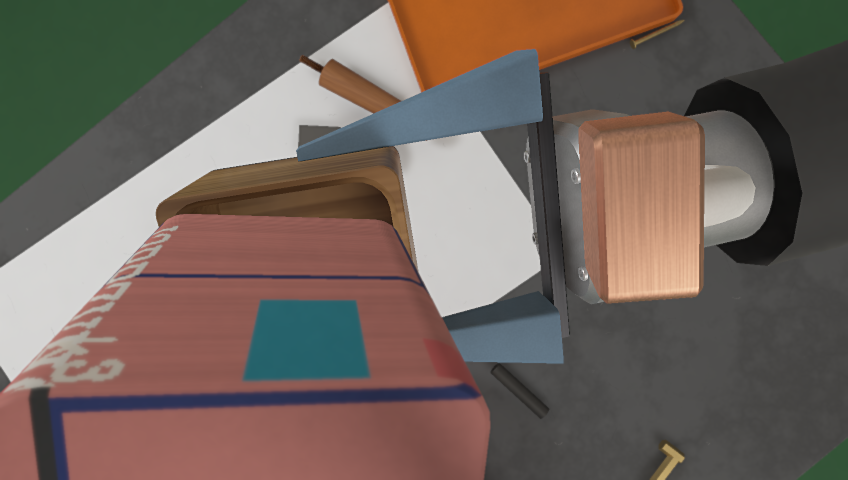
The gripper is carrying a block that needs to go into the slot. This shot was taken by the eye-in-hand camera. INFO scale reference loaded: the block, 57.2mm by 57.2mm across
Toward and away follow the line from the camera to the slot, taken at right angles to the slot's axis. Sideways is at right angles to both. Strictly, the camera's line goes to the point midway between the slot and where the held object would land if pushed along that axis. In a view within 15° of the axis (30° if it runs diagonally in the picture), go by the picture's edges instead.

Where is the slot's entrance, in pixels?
[299, 296]
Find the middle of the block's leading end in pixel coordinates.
[282, 327]
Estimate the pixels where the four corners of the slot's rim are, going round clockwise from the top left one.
[168, 213], [384, 179], [418, 370], [224, 400]
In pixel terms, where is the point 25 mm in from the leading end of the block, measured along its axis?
[277, 378]
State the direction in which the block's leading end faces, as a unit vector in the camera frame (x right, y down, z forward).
[-0.18, -0.28, 0.94]
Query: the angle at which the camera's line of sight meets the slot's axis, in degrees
25
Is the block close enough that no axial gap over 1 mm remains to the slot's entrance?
no
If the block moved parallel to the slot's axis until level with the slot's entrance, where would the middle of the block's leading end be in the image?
[299, 287]
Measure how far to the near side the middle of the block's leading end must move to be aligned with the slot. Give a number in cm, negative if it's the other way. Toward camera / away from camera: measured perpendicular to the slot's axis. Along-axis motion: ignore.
-0.25
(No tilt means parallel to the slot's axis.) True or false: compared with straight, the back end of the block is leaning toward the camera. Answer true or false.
true
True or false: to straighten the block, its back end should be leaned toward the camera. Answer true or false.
false
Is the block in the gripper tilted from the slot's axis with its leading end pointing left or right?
left
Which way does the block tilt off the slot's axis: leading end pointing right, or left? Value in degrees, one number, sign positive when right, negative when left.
-7
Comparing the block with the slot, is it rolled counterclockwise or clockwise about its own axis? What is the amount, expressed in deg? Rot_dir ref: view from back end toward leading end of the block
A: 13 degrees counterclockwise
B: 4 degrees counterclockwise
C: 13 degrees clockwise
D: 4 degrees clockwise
C
